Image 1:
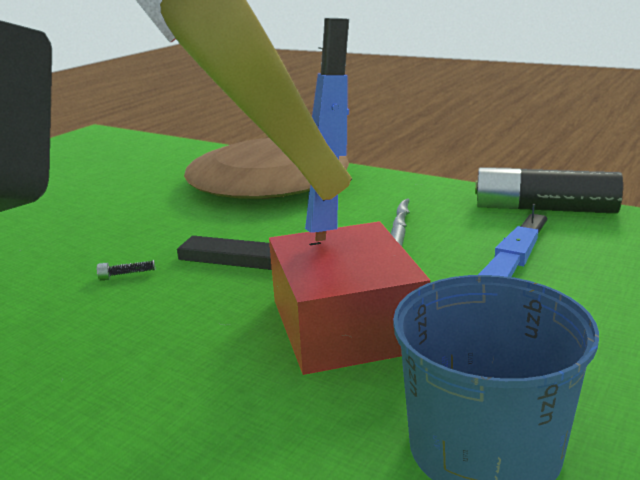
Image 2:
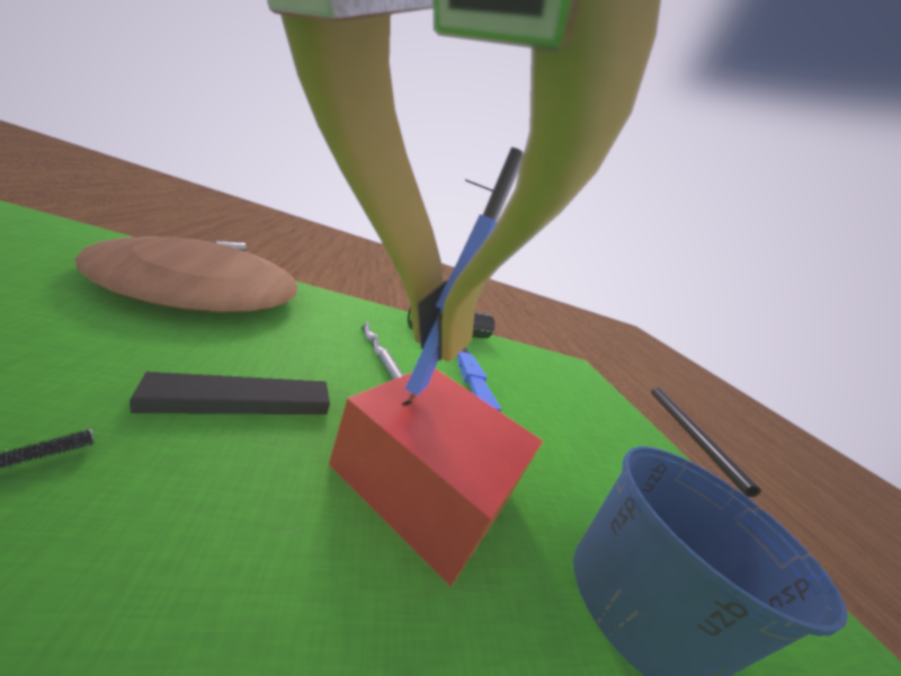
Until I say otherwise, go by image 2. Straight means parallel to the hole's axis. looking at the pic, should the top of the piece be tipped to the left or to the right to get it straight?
left
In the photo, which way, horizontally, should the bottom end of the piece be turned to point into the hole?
Right
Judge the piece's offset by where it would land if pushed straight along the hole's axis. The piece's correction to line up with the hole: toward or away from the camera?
Toward
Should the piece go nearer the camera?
Yes
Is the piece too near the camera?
No
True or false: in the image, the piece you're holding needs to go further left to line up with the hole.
True
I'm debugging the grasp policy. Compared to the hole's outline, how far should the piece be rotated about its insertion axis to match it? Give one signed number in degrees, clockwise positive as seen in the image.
15°
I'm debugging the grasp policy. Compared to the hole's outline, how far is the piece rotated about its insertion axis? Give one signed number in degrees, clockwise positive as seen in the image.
-15°
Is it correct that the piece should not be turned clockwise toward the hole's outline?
No
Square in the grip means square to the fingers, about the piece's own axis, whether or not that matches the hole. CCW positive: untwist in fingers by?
-15°
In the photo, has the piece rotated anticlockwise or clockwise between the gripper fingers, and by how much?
It has rotated 15° anticlockwise between the fingers.
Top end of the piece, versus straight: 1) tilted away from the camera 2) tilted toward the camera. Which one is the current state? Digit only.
1
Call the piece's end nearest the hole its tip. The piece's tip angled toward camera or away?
toward
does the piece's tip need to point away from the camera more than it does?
yes
